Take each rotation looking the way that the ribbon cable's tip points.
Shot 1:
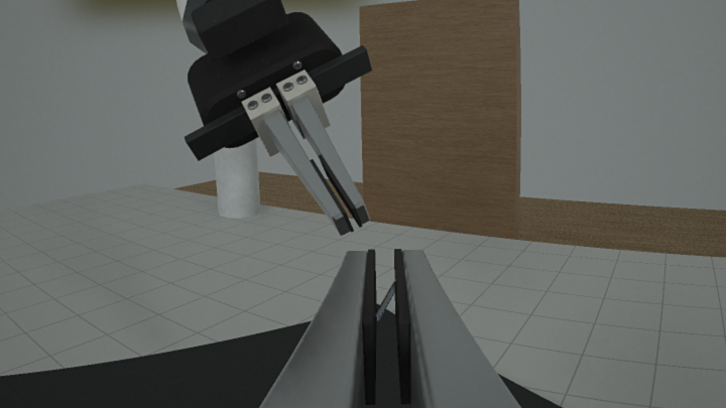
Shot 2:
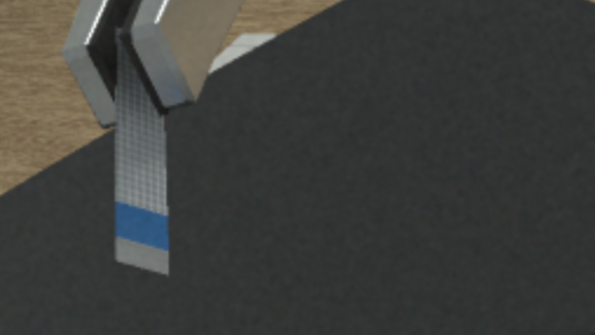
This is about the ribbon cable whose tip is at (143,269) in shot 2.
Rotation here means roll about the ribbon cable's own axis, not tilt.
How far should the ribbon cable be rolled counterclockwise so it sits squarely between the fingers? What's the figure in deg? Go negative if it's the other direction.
30

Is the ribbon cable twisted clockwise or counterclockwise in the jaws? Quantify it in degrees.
clockwise, 30°
